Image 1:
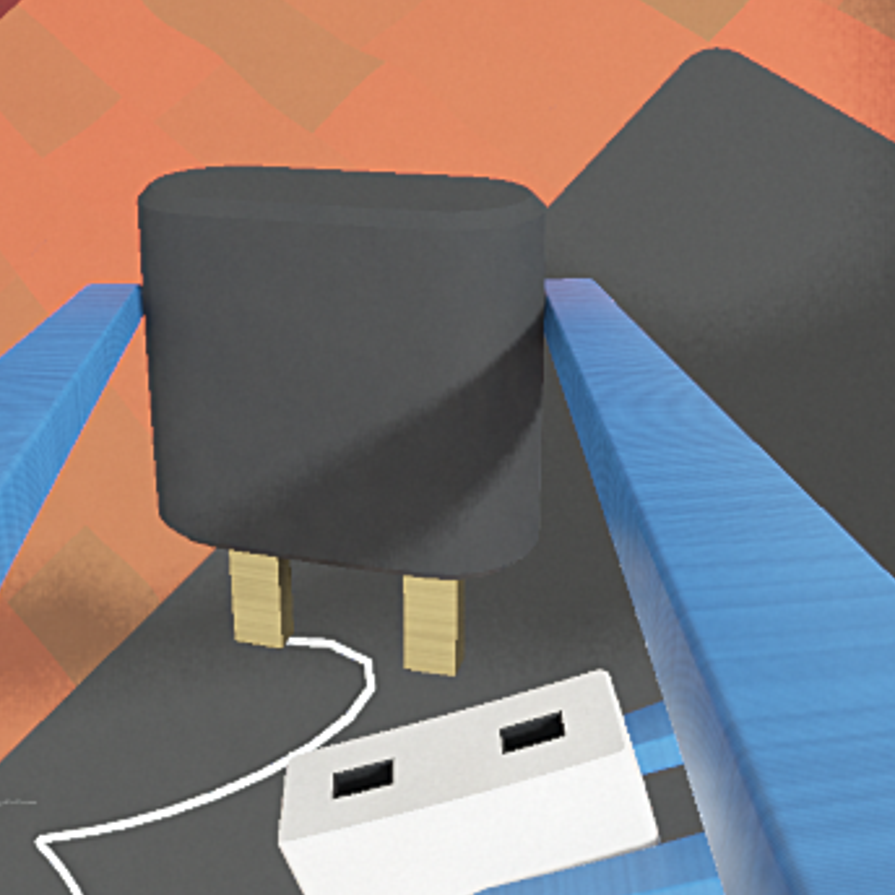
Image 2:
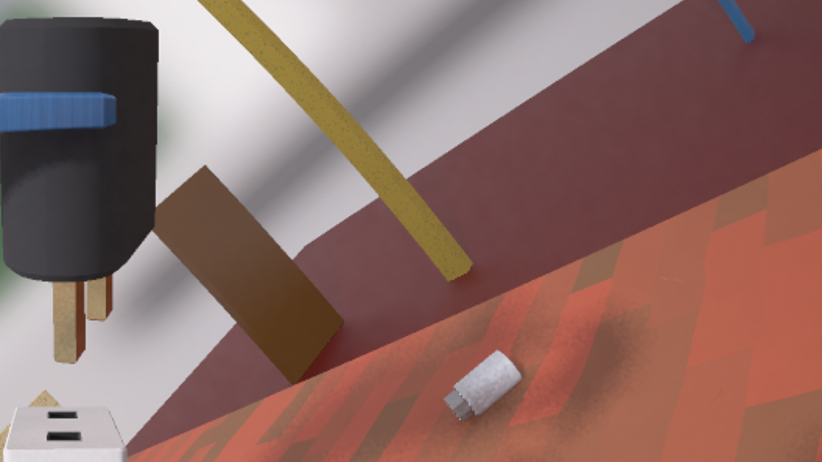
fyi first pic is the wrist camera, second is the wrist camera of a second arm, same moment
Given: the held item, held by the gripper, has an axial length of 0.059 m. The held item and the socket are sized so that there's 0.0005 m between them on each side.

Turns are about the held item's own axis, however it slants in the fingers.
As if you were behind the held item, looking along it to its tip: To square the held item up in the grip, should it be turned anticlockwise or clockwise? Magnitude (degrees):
Anticlockwise, 17°
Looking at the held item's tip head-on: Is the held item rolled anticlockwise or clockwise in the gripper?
Anticlockwise
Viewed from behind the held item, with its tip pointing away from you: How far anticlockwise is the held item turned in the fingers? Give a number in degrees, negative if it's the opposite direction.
-17
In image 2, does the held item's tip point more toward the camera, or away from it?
Away
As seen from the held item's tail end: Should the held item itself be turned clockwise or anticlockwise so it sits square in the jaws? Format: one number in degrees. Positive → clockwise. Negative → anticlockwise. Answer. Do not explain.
-17
